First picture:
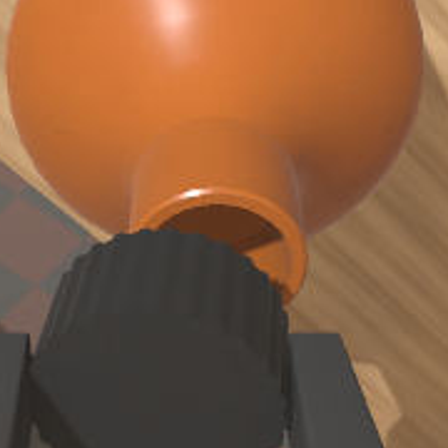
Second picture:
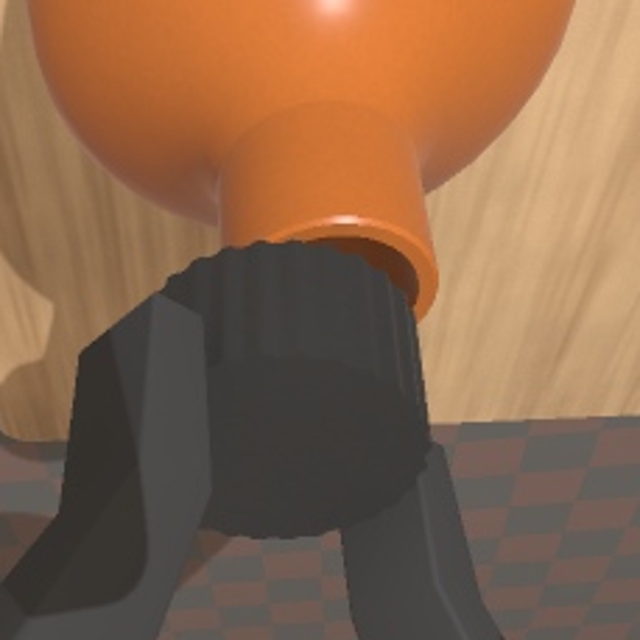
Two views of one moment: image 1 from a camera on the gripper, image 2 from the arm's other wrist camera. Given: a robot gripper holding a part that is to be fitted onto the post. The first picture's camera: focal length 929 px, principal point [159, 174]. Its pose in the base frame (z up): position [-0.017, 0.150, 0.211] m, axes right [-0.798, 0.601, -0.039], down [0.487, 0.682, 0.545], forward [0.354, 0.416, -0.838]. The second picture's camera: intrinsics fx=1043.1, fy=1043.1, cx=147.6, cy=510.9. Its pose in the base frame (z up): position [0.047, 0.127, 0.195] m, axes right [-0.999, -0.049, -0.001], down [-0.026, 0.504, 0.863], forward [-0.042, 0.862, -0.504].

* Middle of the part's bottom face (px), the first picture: [169, 325]
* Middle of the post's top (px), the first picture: [216, 265]
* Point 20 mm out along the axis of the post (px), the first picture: [218, 382]
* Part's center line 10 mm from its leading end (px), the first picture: [159, 383]
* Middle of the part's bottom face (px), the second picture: [273, 348]
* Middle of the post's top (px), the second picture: [329, 299]
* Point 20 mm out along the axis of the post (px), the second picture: [346, 455]
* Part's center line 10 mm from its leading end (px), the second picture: [275, 424]
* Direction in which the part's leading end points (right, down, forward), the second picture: [0.05, -0.82, 0.56]
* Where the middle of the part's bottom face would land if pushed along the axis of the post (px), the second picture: [269, 292]
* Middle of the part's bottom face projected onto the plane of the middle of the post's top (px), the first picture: [171, 285]
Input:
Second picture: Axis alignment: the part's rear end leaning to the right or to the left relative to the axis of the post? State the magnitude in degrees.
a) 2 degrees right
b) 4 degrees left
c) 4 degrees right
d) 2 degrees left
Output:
d
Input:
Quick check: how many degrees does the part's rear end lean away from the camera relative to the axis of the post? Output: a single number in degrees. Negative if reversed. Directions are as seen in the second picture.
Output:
-5
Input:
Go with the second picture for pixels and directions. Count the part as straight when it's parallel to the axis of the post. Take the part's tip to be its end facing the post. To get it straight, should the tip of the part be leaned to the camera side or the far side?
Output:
Lean it 5° to the camera side.
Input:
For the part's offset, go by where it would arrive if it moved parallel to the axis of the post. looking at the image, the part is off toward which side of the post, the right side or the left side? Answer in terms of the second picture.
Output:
the left side
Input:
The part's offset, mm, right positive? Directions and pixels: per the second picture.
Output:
-6.2 mm
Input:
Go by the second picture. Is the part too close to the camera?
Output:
Yes.
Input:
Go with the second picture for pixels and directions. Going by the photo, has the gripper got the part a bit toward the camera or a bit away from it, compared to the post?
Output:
A bit toward the camera, 2.3 mm.
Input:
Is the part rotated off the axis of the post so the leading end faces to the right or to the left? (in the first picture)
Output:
Right
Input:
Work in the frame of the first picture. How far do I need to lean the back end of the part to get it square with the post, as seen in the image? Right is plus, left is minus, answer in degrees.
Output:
5°
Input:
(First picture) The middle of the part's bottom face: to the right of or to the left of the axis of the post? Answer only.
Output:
Left
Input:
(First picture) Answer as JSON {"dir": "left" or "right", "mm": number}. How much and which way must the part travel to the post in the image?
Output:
{"dir": "right", "mm": 5.7}
